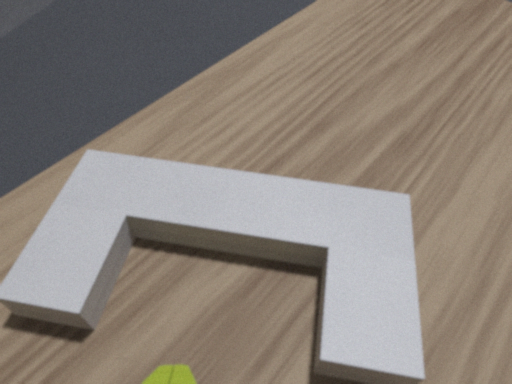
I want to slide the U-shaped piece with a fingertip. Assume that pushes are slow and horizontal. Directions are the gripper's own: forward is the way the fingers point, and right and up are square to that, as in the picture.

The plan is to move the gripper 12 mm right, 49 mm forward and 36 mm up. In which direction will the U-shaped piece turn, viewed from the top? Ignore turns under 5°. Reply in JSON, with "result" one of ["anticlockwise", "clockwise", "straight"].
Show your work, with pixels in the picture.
The push goes from (174, 370) to (225, 198).
In the picture, it goes mostly up.
The center of mass is at (227, 236).
The push's line passes left of the center of mass.
Pushing up, left of the center of mass, turns it clockwise.
Answer: {"result": "clockwise"}
